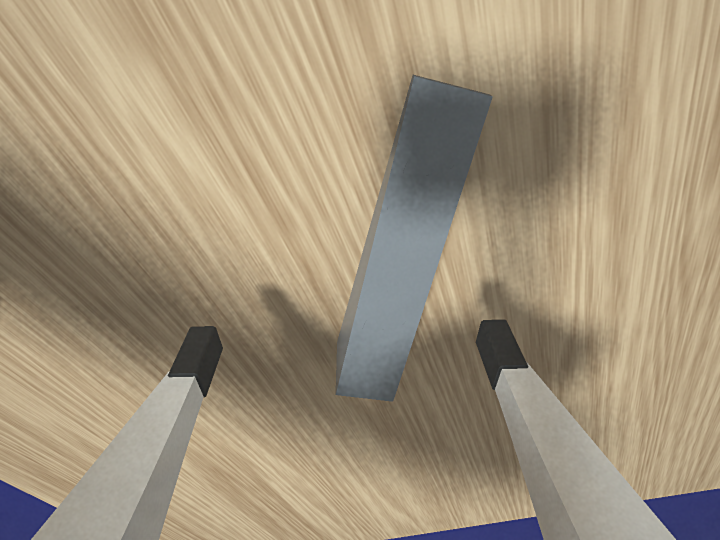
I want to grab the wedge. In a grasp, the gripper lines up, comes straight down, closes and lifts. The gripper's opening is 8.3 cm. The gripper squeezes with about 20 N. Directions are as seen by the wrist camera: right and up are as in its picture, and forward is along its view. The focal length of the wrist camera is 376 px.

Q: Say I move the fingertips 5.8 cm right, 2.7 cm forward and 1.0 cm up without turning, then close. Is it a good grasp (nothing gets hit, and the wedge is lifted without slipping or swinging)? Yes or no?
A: No

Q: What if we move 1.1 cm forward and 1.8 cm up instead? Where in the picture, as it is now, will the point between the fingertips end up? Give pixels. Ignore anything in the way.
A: (350, 279)
